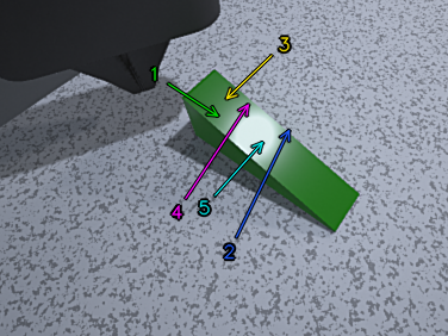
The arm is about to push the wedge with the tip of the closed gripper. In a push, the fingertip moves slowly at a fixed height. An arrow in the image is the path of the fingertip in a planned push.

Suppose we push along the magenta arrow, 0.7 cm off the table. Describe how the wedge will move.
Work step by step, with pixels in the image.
The push goes from [185, 198] to [248, 105].
In the image, it goes mostly up.
The center of mass is at [251, 139]. Projected to the push's height, it's at [252, 145].
The push's line passes left of the center of mass.
Pushing up, left of the center of mass, turns it clockwise.
Answer: It slides, and turns clockwise by about 50° (seen from above).
